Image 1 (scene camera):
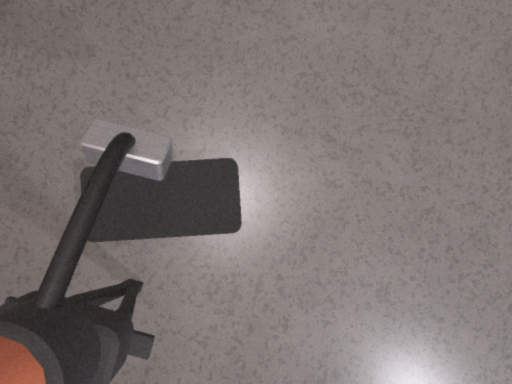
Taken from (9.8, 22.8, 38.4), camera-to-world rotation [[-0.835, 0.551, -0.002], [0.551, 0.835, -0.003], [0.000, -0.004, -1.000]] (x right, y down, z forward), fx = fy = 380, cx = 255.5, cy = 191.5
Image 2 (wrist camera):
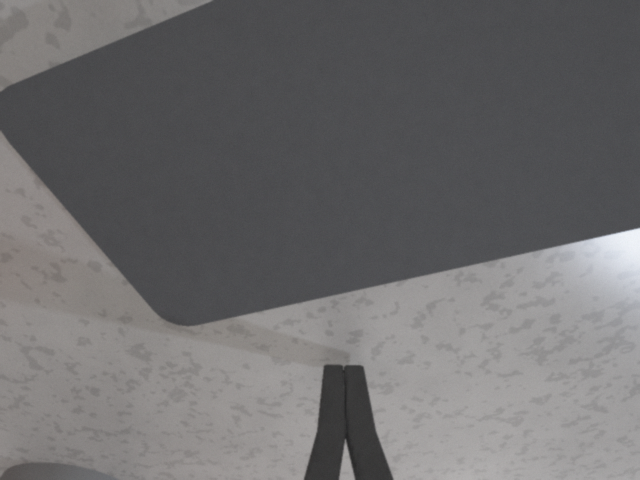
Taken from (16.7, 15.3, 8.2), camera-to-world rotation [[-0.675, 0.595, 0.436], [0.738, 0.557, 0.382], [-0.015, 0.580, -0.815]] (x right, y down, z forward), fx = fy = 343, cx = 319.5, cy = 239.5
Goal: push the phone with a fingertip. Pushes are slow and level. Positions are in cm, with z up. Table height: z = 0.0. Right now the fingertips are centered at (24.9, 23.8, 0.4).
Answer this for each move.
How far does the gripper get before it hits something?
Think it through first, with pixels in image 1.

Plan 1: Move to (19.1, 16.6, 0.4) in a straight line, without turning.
Path of the gripper's tip: (135, 284) to (144, 192)
Height above the table: 0.4 cm to 0.4 cm
After 4.0 cm, a finger hits the phone at (131, 239).
Answer: About 4.0 cm
